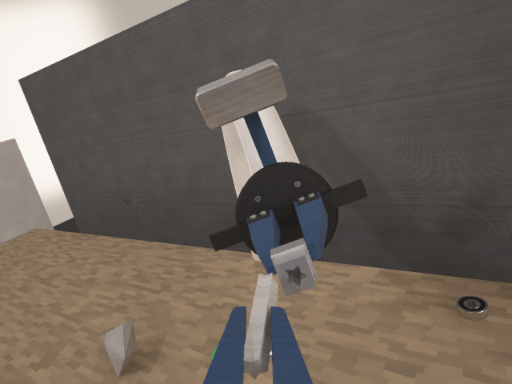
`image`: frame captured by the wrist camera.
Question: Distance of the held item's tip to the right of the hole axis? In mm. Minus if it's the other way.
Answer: -12.7

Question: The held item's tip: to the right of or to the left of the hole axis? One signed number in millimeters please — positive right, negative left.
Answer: -12.7

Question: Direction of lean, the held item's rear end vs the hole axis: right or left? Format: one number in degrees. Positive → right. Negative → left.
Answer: -5

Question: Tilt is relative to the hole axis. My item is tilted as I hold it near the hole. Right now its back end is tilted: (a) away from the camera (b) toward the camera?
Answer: a

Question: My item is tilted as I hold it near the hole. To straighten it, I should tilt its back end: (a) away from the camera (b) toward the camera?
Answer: b

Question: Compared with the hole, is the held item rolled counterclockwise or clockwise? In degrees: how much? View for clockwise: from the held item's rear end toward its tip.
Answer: clockwise, 13°

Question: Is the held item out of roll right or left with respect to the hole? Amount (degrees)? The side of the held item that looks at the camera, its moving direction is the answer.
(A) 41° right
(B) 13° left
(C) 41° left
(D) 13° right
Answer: D

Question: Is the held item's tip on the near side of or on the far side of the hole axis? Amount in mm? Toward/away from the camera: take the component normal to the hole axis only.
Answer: far side, 1.1 mm

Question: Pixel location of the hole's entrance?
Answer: (295, 276)

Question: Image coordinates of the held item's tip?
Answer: (267, 280)

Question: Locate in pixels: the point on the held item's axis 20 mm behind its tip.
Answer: (262, 311)

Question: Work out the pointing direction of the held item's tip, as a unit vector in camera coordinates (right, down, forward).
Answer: [0.13, -0.40, 0.91]

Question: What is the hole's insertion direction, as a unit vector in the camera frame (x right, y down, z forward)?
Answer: [0.05, -0.14, 0.99]

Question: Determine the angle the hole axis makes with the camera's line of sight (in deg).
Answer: 21°

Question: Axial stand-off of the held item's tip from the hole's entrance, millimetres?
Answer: 2.0 mm

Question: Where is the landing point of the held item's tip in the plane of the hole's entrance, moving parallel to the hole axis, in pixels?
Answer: (267, 279)

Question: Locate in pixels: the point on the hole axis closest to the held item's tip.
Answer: (295, 277)
